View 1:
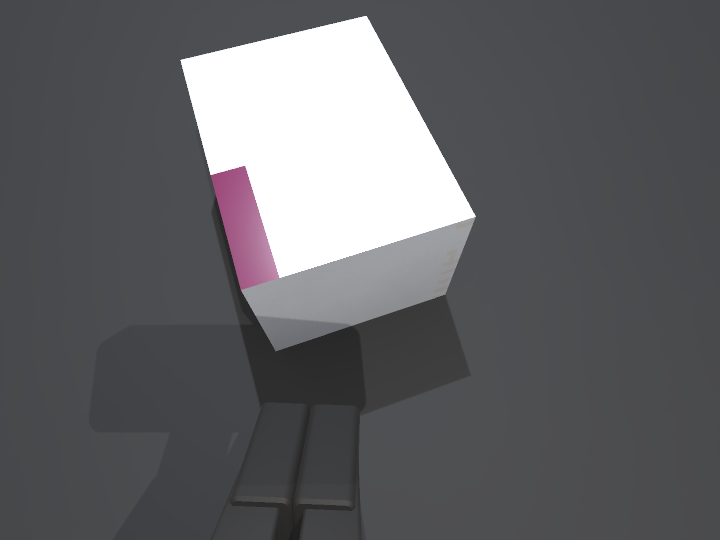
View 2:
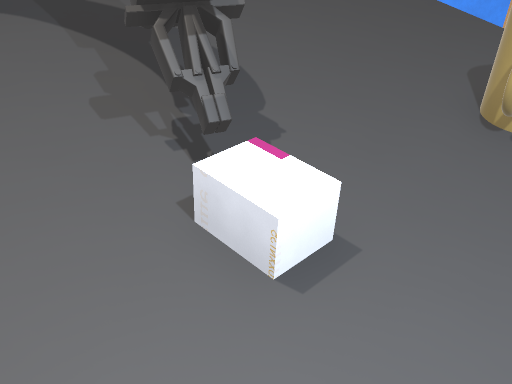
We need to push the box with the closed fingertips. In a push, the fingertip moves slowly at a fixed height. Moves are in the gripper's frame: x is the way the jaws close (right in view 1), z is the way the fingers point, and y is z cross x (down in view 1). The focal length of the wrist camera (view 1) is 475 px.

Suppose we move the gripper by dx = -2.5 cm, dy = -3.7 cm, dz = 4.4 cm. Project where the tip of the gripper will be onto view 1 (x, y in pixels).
(230, 202)

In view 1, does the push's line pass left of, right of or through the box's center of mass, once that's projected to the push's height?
Left of it

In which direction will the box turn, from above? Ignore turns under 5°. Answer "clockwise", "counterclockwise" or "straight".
clockwise
